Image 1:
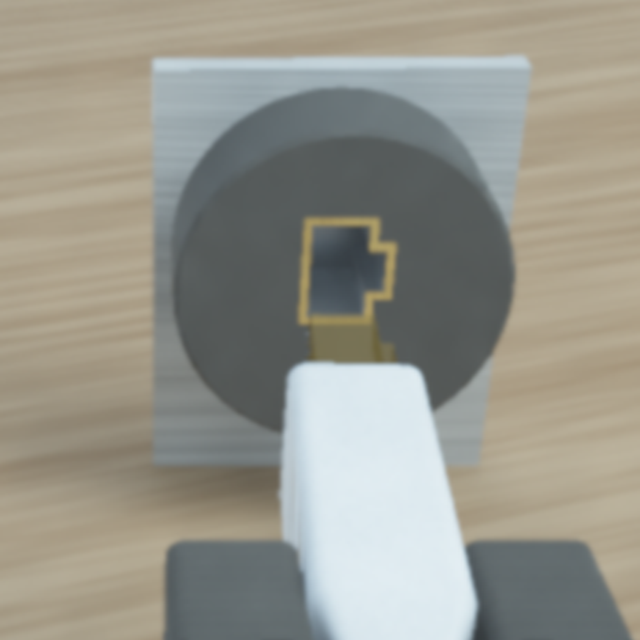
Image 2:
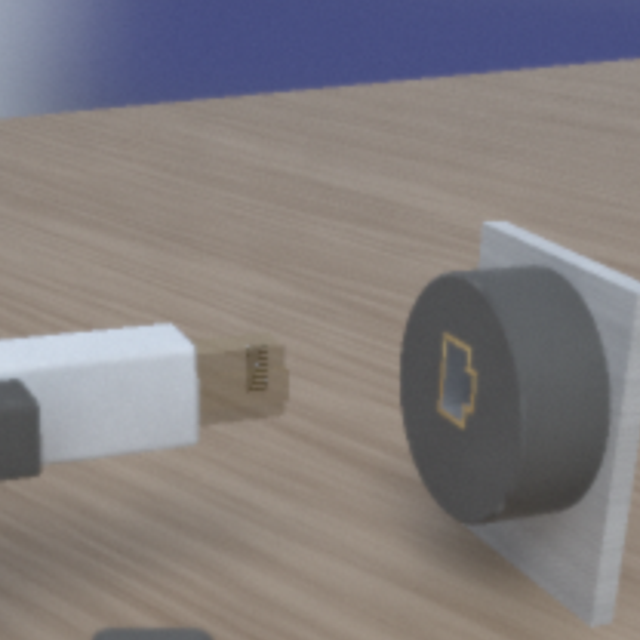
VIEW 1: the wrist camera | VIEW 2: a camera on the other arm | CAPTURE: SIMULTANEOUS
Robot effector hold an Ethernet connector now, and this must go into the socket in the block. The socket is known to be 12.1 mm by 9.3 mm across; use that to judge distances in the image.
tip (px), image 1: (337, 362)
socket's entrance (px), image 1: (338, 271)
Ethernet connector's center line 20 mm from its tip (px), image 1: (352, 464)
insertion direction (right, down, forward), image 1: [0.01, -0.54, 0.84]
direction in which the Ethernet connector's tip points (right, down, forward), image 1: [0.04, -0.56, 0.83]
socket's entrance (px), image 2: (454, 380)
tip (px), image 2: (277, 373)
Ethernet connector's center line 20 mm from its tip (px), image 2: (154, 388)
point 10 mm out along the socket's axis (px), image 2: (401, 386)
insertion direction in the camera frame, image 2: [0.89, -0.16, 0.42]
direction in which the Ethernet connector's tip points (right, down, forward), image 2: [0.91, -0.17, 0.39]
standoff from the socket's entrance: 30.5 mm
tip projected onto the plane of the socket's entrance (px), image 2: (445, 356)
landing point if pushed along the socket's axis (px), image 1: (311, 248)

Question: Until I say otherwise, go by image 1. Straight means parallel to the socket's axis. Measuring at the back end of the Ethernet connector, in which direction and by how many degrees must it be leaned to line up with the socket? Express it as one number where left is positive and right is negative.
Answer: -2°

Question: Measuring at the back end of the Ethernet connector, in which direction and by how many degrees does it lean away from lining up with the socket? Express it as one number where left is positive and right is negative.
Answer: +2°

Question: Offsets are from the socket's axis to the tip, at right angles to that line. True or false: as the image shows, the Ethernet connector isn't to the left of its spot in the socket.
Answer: False

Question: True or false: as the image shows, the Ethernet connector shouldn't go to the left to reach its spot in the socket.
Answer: True

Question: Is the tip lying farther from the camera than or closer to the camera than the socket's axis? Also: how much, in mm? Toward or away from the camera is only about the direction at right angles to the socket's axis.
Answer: 4.0 mm closer

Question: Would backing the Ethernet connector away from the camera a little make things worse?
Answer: No

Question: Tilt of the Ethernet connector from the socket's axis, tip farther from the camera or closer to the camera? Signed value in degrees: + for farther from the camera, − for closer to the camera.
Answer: -1
